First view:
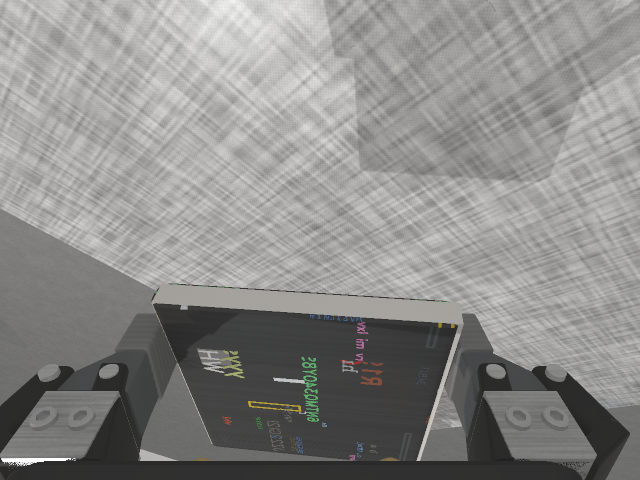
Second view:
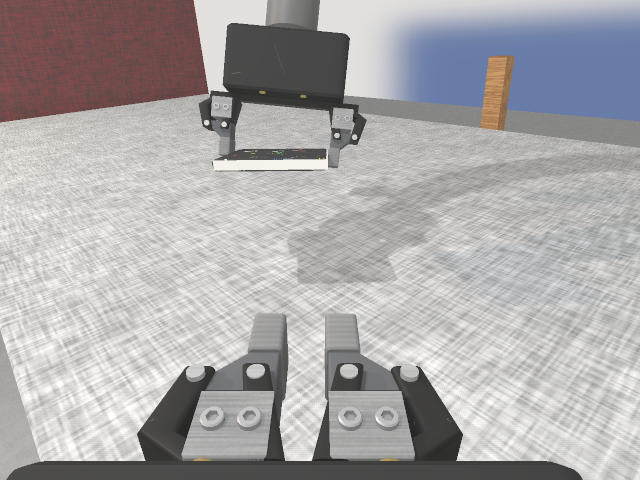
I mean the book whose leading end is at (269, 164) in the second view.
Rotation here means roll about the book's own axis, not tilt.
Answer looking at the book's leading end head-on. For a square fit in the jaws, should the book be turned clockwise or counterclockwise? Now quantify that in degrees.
6.1° clockwise
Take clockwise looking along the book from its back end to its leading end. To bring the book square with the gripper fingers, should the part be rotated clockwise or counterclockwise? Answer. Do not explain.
Counterclockwise
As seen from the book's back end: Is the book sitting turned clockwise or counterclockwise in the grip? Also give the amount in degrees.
6.1° clockwise
